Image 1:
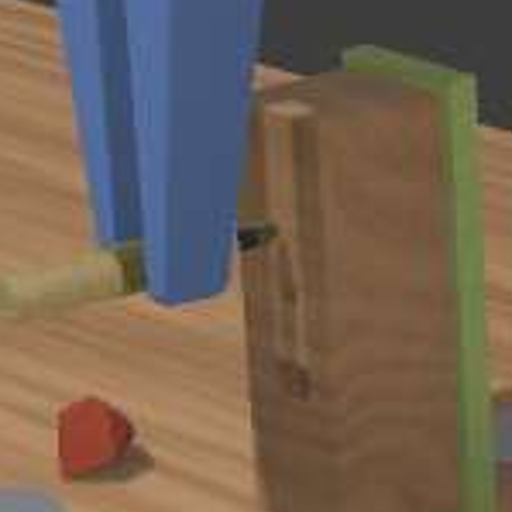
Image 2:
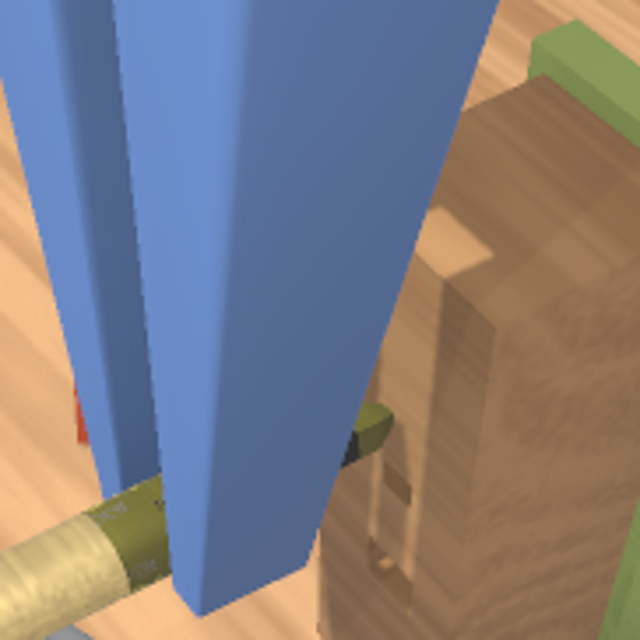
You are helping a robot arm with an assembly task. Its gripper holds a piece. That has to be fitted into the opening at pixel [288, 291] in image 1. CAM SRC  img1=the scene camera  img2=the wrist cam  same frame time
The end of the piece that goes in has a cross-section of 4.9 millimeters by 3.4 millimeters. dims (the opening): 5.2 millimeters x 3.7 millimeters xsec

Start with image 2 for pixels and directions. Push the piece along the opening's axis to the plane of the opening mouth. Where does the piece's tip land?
(399, 408)
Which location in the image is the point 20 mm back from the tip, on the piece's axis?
(224, 495)
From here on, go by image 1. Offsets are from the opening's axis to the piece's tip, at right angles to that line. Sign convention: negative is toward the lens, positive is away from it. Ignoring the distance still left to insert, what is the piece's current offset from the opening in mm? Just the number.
-3
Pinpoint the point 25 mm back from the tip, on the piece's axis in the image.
(152, 262)
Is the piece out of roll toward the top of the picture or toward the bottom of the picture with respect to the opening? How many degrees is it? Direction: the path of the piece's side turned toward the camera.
Can't tell exactly from this view: somewhere between 25° up and 3° down. A closer look or another angle would help.
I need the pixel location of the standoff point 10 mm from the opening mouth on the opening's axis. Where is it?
(240, 304)
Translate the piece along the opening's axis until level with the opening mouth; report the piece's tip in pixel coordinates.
(281, 228)
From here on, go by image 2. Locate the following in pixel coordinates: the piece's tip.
(388, 413)
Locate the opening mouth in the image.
(397, 484)
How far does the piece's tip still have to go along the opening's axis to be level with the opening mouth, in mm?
1 mm
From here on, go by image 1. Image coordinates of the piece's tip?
(275, 230)
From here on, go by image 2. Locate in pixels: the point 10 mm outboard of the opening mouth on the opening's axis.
(321, 524)
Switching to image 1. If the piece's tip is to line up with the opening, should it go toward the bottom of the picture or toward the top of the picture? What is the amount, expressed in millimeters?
11 mm down
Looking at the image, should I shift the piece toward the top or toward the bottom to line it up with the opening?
Shift it toward the bottom of the image.
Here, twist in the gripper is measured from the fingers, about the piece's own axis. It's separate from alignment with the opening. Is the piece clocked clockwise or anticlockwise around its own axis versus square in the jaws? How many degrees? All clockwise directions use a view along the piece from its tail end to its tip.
Hard to tell from this view: somewhere between 9° clockwise and 19° anticlockwise. A closer look or another angle would help.
